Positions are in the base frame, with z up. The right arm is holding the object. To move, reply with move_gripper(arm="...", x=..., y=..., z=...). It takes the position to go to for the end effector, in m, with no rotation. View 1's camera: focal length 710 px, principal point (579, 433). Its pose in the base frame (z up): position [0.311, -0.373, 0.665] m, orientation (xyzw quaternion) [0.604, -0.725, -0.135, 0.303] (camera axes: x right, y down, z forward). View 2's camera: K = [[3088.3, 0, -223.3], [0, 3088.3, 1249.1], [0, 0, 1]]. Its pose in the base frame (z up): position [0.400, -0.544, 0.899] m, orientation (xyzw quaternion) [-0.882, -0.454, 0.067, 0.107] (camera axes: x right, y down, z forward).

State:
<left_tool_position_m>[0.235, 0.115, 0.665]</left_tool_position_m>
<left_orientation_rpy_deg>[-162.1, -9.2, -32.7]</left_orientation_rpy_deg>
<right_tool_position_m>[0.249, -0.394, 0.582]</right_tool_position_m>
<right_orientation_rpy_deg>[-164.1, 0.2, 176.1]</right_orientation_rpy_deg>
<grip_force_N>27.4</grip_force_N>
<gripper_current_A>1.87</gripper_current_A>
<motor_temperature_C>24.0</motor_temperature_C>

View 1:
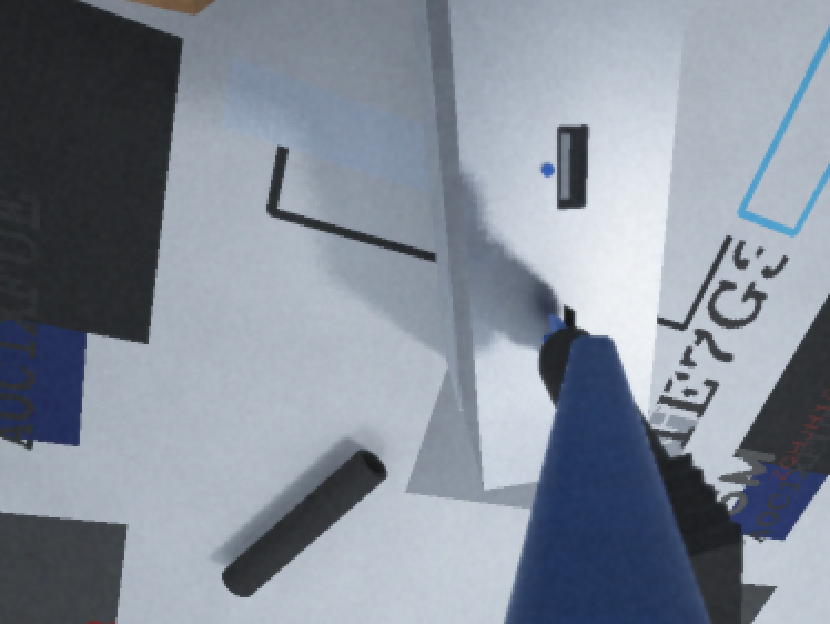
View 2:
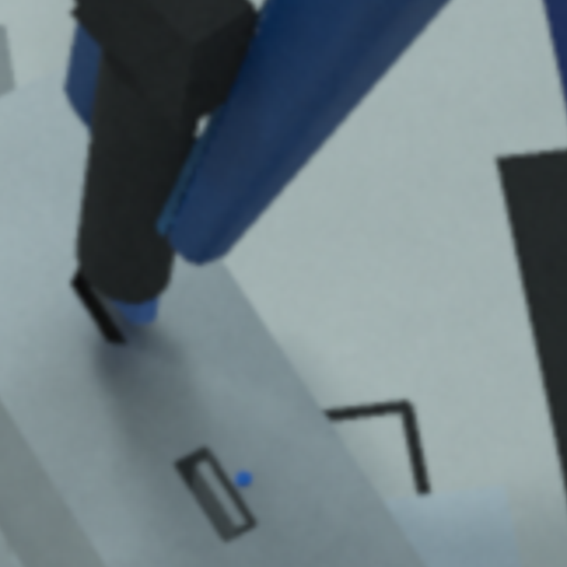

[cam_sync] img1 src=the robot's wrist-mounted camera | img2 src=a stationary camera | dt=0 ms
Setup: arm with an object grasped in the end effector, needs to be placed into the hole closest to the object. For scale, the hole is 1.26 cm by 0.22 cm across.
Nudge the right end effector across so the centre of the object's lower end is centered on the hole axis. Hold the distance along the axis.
move_gripper(arm="right", x=0.248, y=-0.397, z=0.582)

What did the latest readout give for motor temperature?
24.0 C
